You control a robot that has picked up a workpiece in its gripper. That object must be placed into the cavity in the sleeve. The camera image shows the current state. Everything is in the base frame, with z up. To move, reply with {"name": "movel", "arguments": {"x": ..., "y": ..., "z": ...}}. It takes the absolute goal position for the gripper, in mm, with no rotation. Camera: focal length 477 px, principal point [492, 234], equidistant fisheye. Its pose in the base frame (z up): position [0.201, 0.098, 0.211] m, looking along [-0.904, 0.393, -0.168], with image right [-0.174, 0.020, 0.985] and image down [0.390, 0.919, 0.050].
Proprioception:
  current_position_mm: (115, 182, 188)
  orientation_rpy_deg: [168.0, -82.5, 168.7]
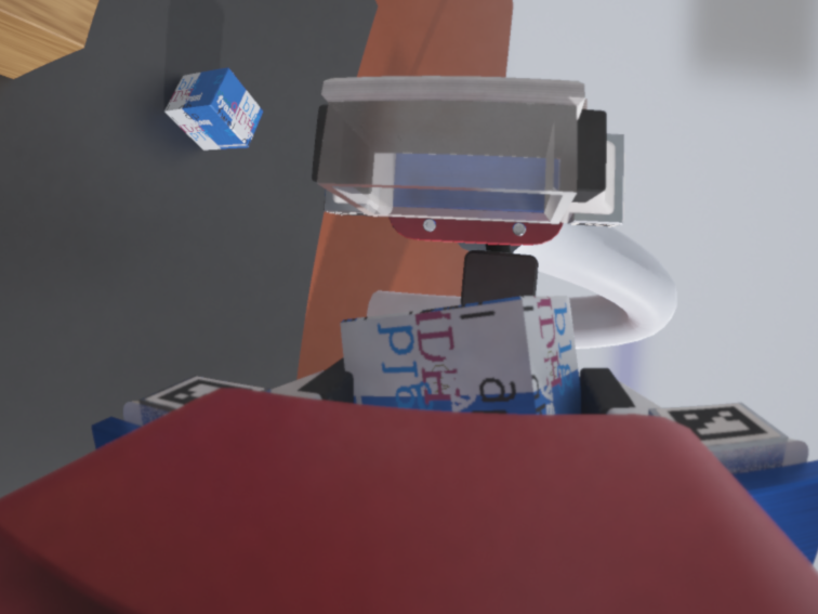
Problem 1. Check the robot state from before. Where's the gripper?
(115, 182, 188)
